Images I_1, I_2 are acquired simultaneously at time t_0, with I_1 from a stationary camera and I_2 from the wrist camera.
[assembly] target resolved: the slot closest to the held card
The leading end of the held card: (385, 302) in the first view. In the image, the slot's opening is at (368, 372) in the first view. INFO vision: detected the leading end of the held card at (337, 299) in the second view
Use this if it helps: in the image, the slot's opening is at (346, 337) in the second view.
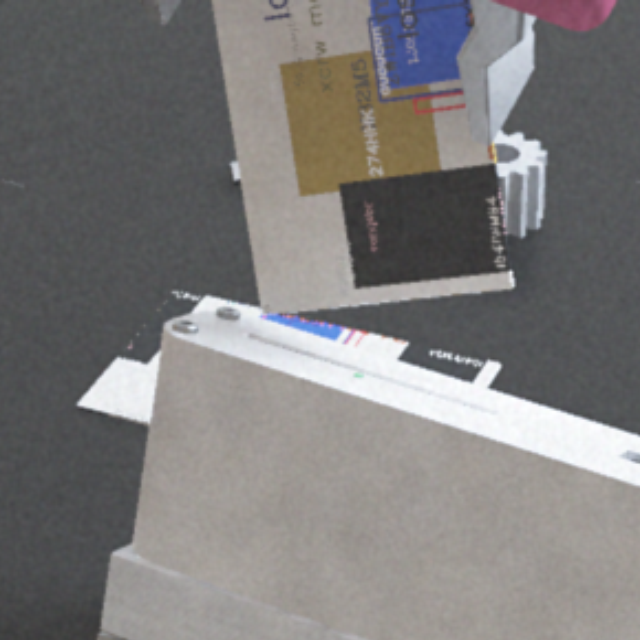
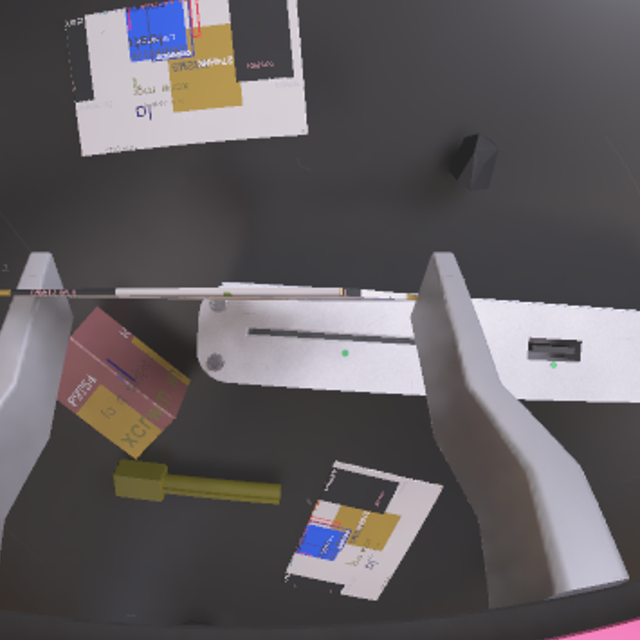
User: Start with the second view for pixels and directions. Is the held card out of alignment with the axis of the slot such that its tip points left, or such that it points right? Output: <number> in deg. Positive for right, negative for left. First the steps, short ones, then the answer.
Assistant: Tip at (337, 299)
50 mm back along its center line: (255, 296)
If it were straight, that would be at (354, 304)
The difference has a component of 99.6 px left
At about 5.66 px/mm, that's 99.6 / 5.66 = 17.6 mm
Its back end leans asin(17.6 / 50) = 21° that way, so its tip points right
=> 21

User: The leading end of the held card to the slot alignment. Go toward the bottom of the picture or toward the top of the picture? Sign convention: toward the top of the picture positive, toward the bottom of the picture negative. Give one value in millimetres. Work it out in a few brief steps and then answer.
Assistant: Tip at (337, 299), slot at (346, 337)
Gap along the axis ≈ 11.5 mm
Pushed straight in, it lands at (334, 298)
Its miss has a component of 39.3 px toward the top of the picture
Scale that way ≈ 3.59 px/mm
Offset = 39.3 / 3.59 = 10.9 mm
=> -10.9

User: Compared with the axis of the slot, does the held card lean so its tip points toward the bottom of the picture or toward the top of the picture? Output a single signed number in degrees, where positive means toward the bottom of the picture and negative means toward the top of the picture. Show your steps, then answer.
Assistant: Tip at (337, 299)
50 mm back along its center line: (255, 296)
If it were straight, that would be at (354, 304)
The difference has a component of 7.9 px toward the top of the picture
At about 5.66 px/mm, that's 7.9 / 5.66 = 1.4 mm
Its back end leans asin(1.4 / 50) = 2° that way, so its tip points toward the bottom of the picture
=> 2

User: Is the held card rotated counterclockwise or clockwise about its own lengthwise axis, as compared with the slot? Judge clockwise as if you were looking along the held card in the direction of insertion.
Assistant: counterclockwise
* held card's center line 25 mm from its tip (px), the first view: (366, 173)
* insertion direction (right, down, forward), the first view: [-0.17, 0.91, 0.38]
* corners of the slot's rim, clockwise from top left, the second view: (250, 328), (440, 340), (439, 346), (250, 334)
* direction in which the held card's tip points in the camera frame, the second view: [0.44, 0.00, 0.90]
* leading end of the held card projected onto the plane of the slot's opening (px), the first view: (375, 357)

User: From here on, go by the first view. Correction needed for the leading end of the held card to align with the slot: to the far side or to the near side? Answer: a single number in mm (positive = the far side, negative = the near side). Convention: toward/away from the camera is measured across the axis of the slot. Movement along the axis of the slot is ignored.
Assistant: -11.4
